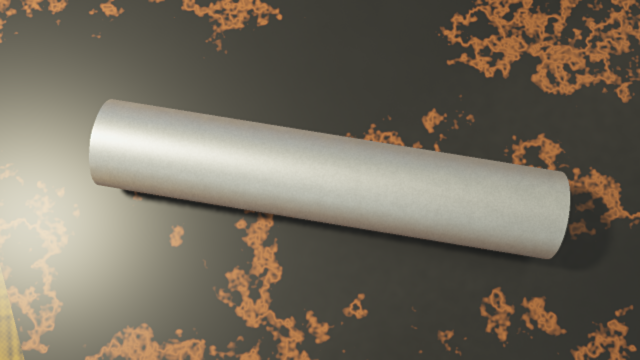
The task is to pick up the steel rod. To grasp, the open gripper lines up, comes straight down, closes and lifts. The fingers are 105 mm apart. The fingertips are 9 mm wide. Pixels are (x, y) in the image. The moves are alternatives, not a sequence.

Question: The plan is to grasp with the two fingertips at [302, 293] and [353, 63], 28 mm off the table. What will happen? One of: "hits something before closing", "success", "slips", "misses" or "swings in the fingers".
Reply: slips

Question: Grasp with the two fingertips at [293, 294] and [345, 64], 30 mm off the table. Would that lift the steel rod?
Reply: No.

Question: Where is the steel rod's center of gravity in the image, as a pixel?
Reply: [328, 178]
